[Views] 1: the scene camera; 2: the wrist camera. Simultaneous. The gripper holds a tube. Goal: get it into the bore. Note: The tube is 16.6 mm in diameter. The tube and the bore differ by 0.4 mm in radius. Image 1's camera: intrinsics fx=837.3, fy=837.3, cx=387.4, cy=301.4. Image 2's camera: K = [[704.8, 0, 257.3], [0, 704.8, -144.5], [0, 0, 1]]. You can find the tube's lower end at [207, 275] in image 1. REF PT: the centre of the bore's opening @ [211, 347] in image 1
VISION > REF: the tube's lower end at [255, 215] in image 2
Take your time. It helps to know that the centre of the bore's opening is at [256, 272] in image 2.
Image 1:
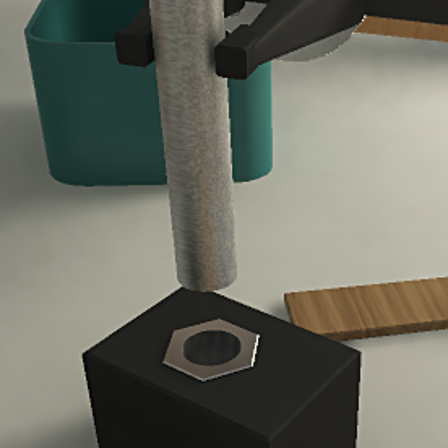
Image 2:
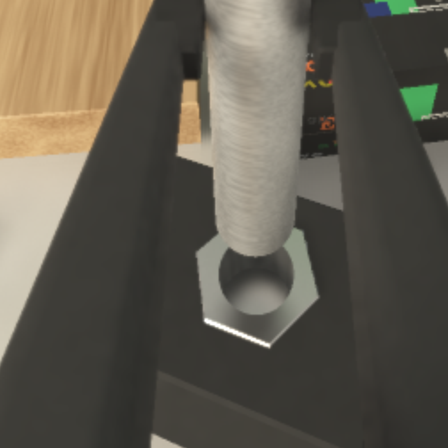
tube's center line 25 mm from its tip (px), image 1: [201, 195]
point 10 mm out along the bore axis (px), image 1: [209, 320]
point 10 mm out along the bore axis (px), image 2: [256, 251]
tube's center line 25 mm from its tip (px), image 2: [256, 146]
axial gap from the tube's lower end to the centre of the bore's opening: 25.6 mm
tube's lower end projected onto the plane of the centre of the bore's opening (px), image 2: [255, 272]
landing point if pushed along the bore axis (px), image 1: [212, 347]
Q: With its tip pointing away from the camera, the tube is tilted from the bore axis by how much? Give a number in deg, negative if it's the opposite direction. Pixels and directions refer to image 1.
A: 0
